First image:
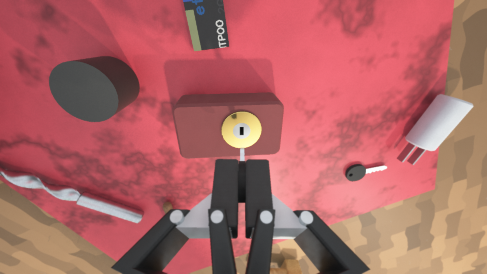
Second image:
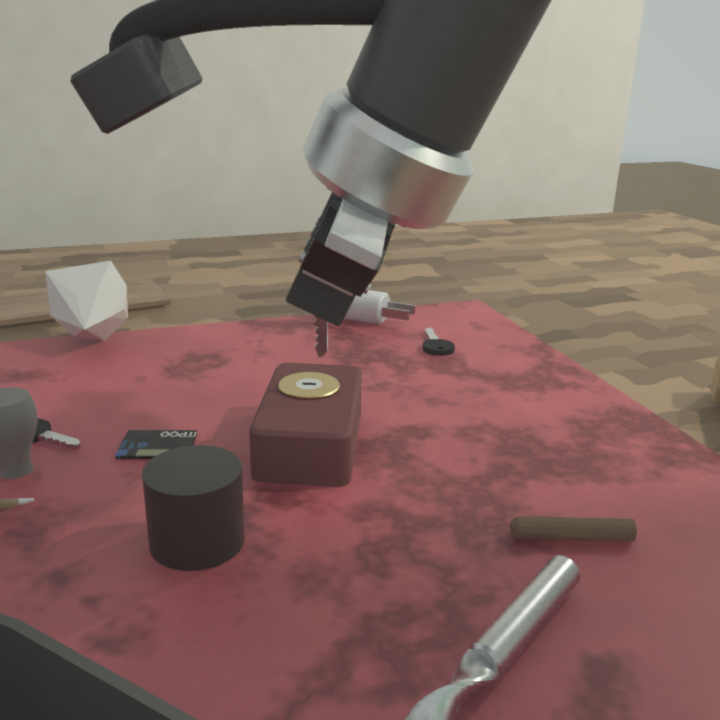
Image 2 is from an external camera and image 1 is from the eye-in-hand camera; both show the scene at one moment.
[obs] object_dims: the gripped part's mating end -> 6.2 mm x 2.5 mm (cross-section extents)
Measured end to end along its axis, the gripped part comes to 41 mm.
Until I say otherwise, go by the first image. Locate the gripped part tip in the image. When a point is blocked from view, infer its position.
(242, 148)
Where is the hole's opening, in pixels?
(241, 131)
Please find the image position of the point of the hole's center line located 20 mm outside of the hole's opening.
(244, 145)
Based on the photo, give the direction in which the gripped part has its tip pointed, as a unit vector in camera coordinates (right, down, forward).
[0.00, -0.47, 0.88]
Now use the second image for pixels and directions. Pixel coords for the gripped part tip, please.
(320, 355)
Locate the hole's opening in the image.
(308, 383)
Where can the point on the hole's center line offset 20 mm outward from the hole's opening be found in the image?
(308, 343)
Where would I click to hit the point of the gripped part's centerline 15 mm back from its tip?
(320, 325)
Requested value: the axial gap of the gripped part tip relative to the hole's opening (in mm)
14.6 mm
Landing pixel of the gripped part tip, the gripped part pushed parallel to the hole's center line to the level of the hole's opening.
(320, 385)
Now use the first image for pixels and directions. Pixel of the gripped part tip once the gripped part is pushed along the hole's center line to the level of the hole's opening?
(240, 137)
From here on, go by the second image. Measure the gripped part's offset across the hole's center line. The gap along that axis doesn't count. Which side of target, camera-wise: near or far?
Near.
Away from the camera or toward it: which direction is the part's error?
Toward the camera.
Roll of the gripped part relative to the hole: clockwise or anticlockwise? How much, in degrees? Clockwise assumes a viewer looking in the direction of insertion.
clockwise, 1°
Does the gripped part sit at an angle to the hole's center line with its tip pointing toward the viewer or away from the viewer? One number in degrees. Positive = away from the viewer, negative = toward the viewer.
5
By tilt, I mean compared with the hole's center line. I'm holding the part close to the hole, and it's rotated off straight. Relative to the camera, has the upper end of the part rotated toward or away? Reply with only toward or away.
toward
